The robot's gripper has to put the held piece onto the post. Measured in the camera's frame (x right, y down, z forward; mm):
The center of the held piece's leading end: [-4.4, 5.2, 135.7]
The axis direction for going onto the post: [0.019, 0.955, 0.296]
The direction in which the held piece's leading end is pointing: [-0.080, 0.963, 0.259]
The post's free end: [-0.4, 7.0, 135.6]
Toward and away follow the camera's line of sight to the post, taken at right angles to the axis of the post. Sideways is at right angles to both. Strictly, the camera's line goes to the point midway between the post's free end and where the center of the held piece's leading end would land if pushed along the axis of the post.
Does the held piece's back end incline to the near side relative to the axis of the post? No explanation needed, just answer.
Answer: no
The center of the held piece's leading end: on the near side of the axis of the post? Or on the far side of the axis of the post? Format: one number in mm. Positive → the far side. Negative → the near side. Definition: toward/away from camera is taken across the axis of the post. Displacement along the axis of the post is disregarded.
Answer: 1
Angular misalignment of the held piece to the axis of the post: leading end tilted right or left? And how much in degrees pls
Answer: 6° left
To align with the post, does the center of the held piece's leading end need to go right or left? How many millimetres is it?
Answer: 4 mm right
